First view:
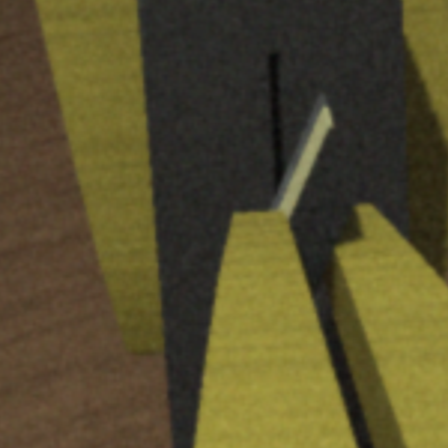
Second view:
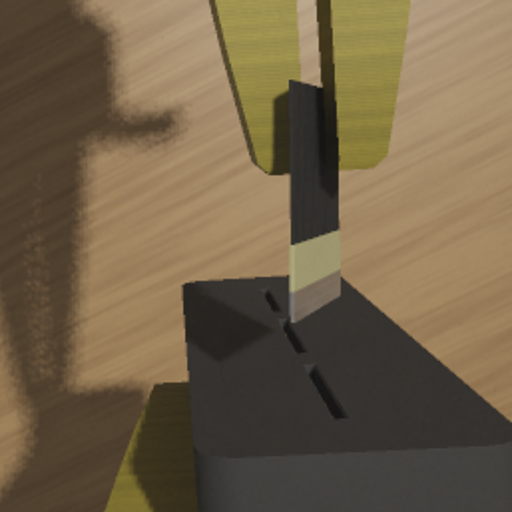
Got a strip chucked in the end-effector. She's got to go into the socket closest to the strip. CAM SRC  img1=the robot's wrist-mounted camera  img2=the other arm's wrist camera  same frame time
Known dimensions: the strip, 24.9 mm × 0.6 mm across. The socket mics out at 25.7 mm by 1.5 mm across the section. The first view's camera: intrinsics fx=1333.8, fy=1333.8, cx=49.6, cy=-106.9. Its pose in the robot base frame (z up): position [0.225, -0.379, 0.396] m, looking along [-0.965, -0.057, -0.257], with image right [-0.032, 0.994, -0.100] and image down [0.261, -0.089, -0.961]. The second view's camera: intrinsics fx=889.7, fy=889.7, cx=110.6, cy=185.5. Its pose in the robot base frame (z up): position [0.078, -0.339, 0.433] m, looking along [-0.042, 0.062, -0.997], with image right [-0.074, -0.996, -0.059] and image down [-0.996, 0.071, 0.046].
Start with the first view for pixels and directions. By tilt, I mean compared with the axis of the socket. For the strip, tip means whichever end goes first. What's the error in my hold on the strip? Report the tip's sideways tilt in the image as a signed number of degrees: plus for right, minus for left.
4°
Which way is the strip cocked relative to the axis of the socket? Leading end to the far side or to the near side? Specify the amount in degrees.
near side, 1°
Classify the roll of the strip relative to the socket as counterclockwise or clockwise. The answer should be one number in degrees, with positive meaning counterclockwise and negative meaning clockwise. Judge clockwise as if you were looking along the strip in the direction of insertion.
-24
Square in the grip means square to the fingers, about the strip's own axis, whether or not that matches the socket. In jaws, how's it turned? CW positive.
+24°
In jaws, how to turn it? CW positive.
-24°
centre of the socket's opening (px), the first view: (278, 134)
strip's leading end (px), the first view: (289, 170)
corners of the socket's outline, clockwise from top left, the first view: (269, 54), (279, 53), (287, 212), (277, 213)
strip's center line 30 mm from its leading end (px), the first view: (310, 290)
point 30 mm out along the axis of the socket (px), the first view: (309, 234)
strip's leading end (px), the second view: (317, 307)
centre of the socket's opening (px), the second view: (323, 388)
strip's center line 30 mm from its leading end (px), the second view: (315, 93)
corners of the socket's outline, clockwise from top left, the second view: (304, 365), (313, 364), (346, 417), (334, 418)
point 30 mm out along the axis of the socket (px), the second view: (309, 176)
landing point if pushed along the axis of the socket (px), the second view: (322, 388)
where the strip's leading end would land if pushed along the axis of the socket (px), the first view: (278, 135)
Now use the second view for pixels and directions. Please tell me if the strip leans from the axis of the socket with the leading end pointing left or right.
left
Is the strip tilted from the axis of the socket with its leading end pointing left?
yes
